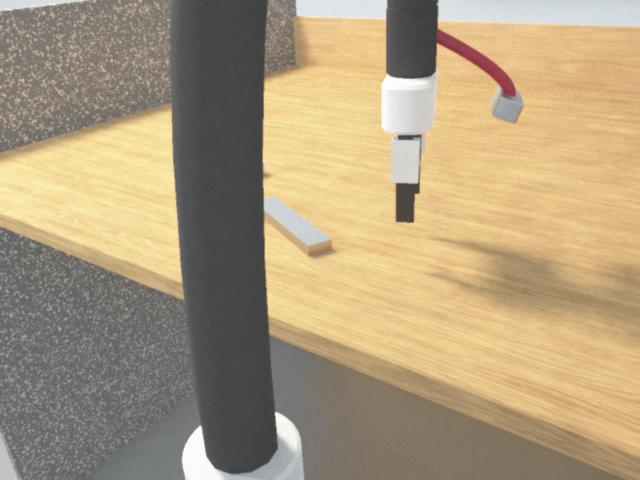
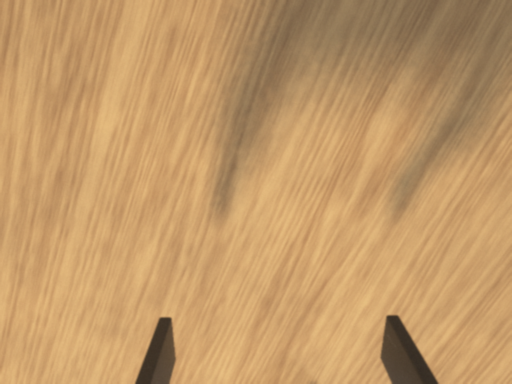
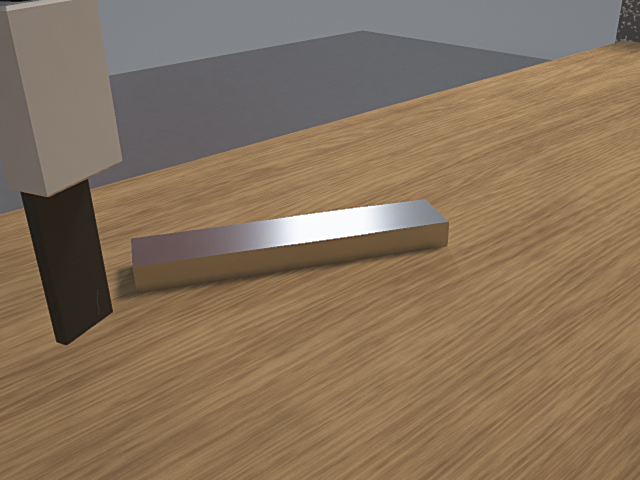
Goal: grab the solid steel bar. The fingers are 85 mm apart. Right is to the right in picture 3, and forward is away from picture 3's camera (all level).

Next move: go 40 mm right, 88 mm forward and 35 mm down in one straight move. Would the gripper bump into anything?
No
